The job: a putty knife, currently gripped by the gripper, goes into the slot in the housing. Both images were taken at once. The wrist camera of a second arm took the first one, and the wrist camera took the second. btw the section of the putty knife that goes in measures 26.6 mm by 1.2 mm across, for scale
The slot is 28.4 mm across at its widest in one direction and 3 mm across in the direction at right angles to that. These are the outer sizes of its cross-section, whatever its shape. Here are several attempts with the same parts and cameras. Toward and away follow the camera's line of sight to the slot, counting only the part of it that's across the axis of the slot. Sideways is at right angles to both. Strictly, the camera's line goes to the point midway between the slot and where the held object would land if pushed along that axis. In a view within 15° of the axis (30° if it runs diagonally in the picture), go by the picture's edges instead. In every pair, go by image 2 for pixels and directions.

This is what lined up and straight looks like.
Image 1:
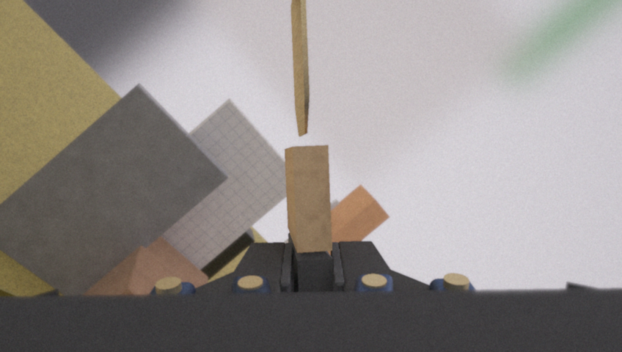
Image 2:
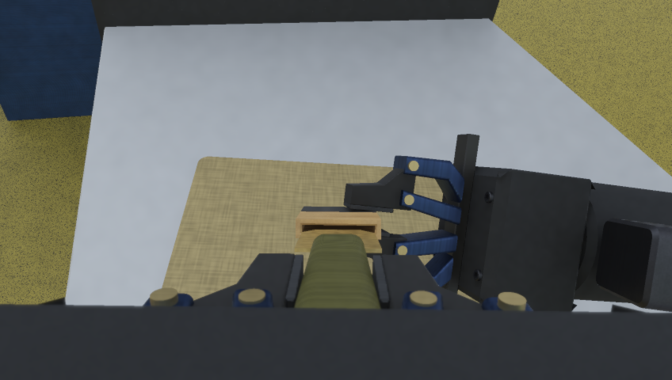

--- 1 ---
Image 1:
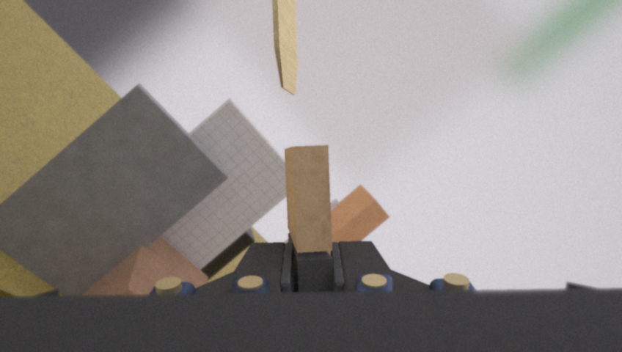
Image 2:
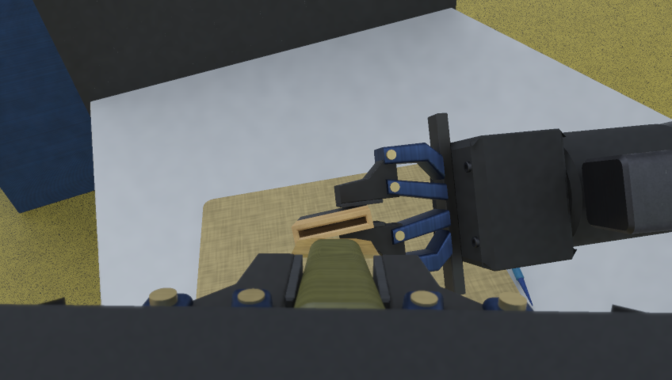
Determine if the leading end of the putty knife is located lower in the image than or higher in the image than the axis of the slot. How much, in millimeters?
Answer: 3 mm lower

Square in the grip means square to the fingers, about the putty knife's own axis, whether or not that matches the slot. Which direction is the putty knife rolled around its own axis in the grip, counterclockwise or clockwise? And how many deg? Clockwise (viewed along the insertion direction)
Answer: 0.0°
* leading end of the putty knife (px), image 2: (334, 239)

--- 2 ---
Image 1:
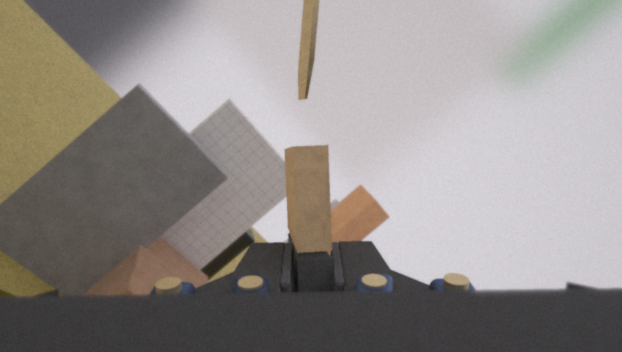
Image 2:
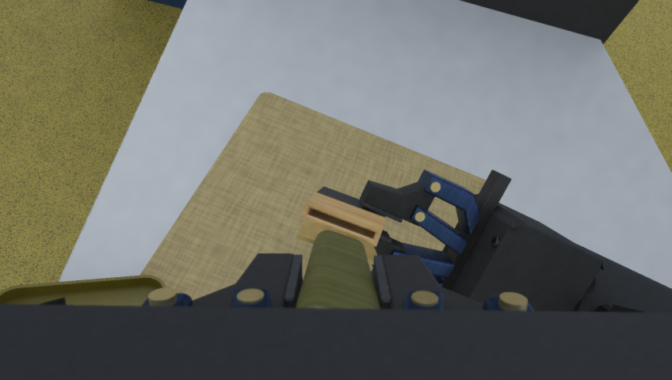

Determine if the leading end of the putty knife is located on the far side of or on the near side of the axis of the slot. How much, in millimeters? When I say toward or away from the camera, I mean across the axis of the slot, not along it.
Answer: 0 mm

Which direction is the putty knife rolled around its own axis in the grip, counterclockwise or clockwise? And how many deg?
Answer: 18.4° clockwise
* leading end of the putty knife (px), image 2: (338, 230)

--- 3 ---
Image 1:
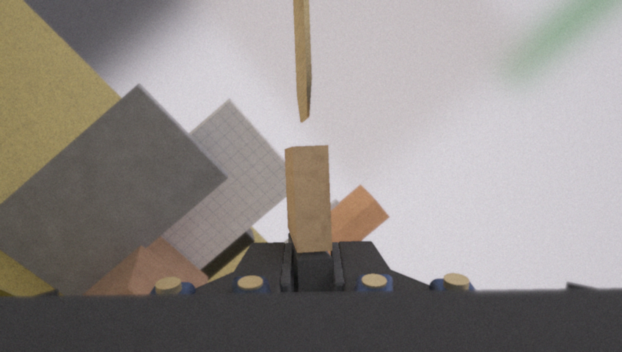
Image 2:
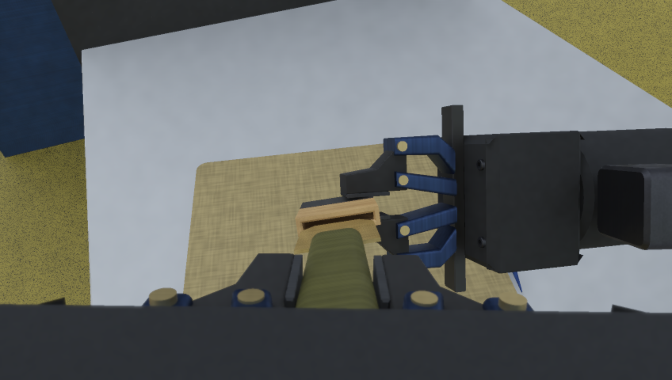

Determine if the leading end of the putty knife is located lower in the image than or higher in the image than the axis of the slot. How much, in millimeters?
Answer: 1 mm higher

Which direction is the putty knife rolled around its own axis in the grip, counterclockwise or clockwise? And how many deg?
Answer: 9.4° counterclockwise
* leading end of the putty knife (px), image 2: (337, 223)

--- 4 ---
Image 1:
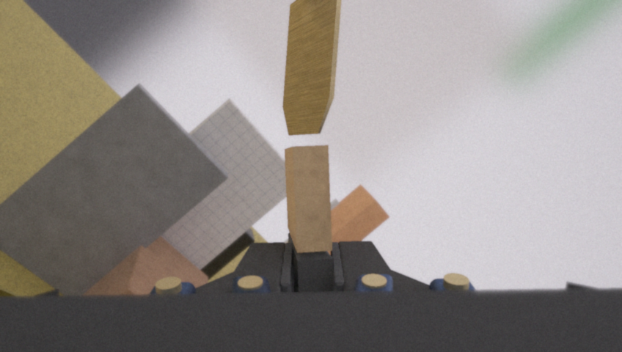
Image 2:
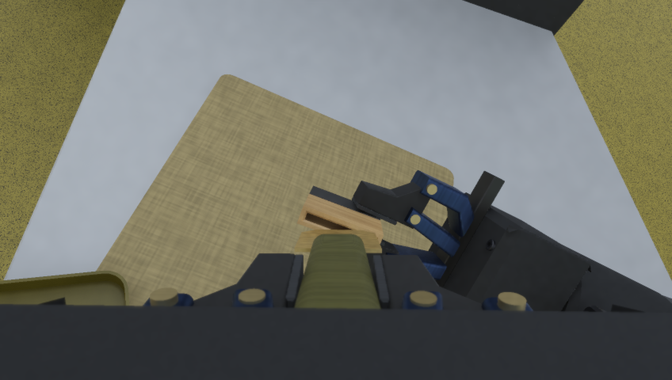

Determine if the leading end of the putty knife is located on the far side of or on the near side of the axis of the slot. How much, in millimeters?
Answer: 0 mm

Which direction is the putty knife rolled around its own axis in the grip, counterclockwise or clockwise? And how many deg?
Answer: 0.0°
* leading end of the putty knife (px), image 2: (338, 230)

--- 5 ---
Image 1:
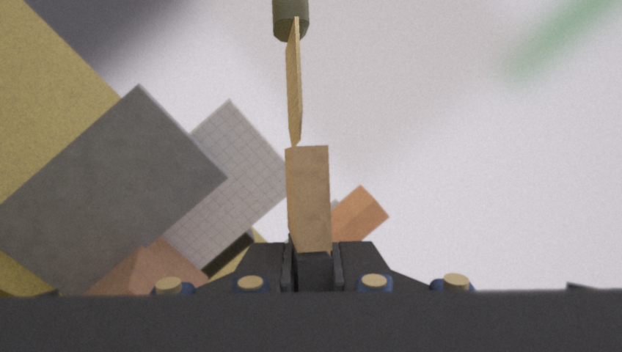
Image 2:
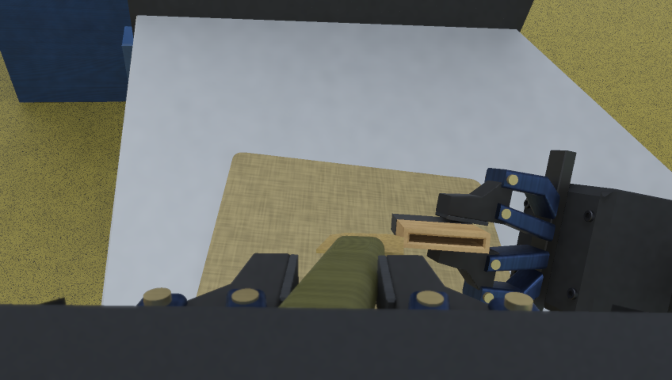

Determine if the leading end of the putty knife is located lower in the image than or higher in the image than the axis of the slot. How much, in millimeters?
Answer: 3 mm higher

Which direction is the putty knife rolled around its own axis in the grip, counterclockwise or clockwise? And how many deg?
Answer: 0.1° clockwise
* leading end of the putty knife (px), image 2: (368, 234)
